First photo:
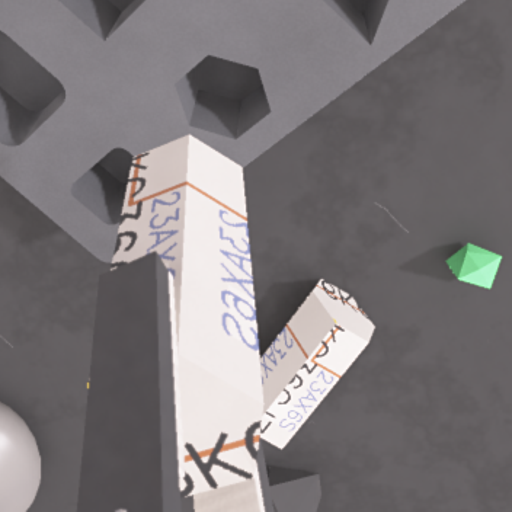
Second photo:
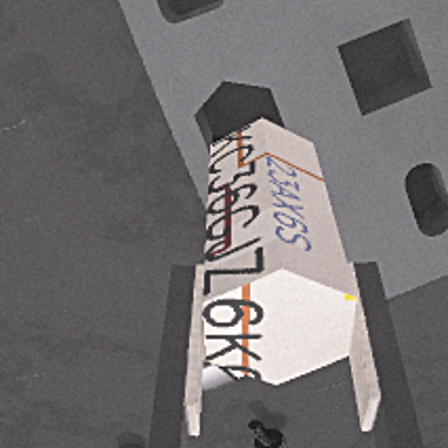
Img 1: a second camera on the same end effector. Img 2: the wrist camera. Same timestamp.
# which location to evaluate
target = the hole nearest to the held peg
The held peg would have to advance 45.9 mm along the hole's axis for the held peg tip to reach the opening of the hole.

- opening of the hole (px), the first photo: x=222, y=98
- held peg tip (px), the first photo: x=185, y=189
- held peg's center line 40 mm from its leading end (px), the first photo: x=177, y=333
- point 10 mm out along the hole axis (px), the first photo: x=218, y=116
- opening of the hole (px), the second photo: x=240, y=122
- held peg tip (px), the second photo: x=261, y=169
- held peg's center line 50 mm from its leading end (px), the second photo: x=276, y=305
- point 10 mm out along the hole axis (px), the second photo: x=240, y=132
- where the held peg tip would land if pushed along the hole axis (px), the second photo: x=255, y=116
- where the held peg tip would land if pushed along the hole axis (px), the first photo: x=208, y=86
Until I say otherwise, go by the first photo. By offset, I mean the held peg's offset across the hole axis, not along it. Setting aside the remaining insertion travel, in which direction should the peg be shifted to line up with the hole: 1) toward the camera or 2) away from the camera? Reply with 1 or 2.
2
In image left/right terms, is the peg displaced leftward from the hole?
Yes
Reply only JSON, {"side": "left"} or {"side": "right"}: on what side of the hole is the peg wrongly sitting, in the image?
{"side": "left"}
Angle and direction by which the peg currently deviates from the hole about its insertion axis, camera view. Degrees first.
21° clockwise
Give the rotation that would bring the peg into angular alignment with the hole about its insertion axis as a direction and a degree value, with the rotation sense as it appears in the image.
anticlockwise 21 deg
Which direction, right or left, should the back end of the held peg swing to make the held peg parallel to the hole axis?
left
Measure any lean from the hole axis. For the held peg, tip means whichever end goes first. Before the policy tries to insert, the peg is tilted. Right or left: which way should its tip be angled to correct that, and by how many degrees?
Right, 6 degrees
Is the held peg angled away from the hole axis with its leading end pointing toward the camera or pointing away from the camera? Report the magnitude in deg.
away, 5°
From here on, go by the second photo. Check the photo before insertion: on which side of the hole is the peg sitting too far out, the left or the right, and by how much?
The right, 5.0 mm
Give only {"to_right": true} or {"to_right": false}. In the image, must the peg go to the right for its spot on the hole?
{"to_right": false}
